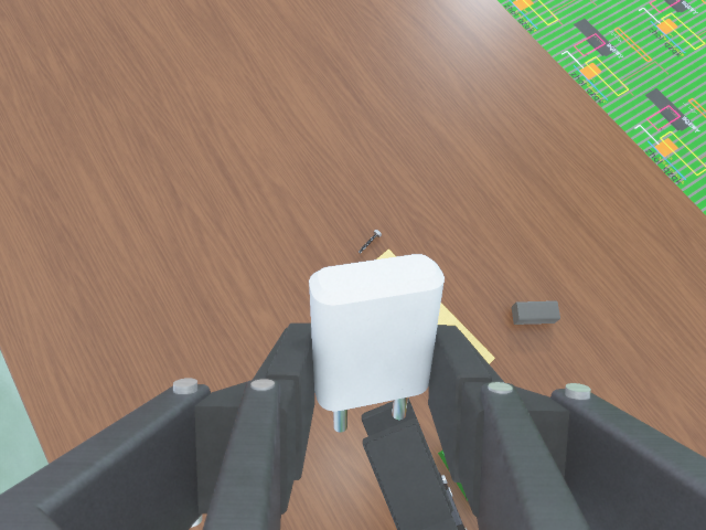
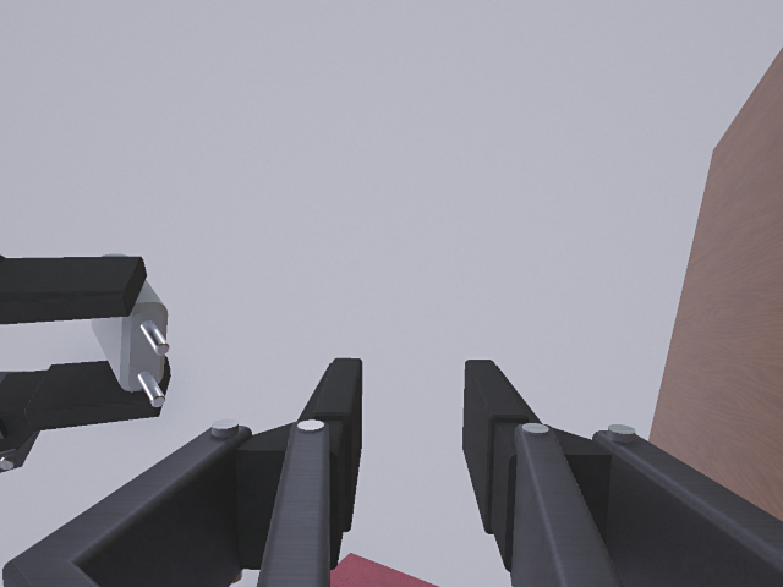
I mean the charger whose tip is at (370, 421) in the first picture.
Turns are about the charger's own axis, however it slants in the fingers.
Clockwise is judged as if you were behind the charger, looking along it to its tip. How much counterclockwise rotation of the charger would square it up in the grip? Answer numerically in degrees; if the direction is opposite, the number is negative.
-15
